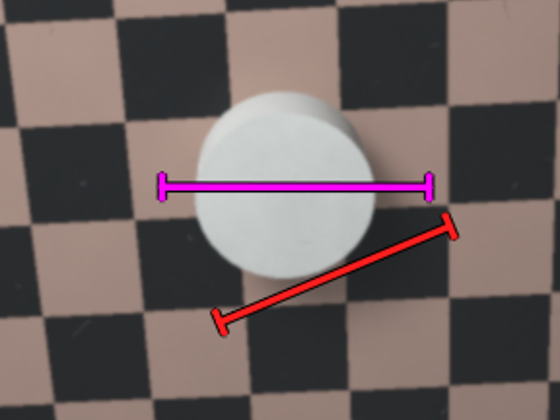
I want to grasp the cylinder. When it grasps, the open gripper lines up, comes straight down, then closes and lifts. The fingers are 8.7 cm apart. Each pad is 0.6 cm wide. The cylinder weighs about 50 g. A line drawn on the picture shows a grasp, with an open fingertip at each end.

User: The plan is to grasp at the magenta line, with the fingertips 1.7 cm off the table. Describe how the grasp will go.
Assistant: It's held firmly, and lifts cleanly.
